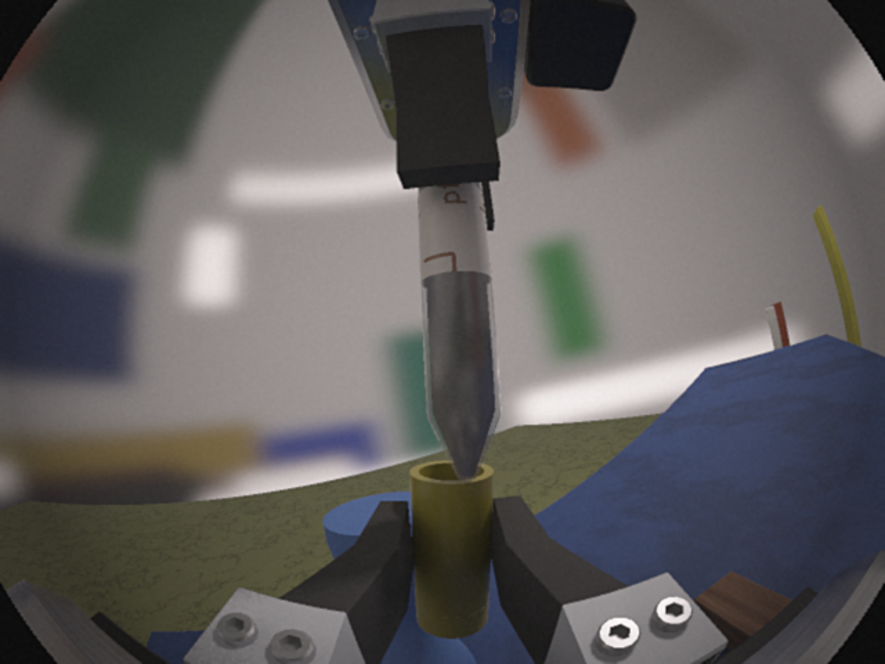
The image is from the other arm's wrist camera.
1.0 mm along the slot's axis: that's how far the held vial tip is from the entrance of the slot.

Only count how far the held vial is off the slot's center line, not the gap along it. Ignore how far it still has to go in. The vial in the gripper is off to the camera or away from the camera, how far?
To the camera, 8.8 mm.
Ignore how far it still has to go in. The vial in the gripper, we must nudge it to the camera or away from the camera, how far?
Away from the camera, 8.8 mm.
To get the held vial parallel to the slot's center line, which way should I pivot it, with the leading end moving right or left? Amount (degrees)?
2 degrees left
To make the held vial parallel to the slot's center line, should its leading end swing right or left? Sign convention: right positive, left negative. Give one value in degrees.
-2
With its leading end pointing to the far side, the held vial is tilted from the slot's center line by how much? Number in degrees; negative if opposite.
1
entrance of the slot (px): (451, 470)
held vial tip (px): (467, 477)
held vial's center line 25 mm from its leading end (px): (461, 359)
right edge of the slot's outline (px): (484, 470)
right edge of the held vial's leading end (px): (476, 477)
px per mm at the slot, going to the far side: 1.2
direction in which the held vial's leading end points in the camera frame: [0.05, 0.99, -0.13]
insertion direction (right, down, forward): [0.01, 0.99, -0.15]
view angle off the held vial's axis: 71 degrees
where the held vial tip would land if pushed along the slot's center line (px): (467, 482)
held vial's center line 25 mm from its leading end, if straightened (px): (466, 359)
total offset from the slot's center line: 9.5 mm
